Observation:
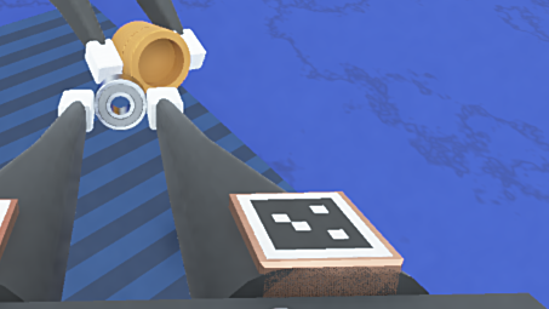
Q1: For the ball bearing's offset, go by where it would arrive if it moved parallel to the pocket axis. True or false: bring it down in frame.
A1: False

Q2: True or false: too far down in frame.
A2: True

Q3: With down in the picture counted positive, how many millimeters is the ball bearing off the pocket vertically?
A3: 9.4 mm

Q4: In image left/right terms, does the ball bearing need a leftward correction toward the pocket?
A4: No

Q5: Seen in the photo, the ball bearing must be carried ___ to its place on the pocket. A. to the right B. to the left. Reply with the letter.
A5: A

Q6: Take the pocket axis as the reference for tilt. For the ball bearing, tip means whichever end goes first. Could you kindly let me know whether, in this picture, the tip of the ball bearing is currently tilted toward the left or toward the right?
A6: The tip is tilted toward the right.
